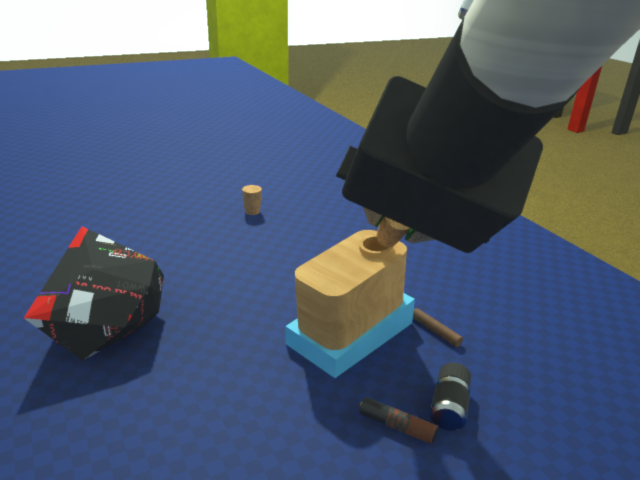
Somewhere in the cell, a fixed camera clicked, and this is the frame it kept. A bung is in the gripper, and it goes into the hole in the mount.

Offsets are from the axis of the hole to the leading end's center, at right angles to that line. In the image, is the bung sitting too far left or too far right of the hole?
Right

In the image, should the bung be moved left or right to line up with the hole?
Left

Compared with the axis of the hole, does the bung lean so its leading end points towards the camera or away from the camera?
Away

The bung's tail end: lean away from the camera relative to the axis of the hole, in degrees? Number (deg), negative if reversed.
-26

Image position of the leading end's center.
[387, 237]

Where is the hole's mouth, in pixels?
[376, 243]

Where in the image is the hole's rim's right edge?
[390, 244]

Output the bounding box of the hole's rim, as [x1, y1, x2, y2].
[362, 236, 390, 251]

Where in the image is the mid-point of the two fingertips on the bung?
[393, 227]

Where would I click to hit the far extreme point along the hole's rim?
[376, 236]

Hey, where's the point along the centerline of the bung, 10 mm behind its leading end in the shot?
[391, 229]

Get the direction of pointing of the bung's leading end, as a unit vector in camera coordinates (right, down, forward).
[-0.20, 0.49, 0.85]

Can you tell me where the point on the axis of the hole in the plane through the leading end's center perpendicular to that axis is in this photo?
[376, 237]

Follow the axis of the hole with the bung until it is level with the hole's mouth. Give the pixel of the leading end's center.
[386, 243]

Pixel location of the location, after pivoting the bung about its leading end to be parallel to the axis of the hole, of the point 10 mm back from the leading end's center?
[387, 224]
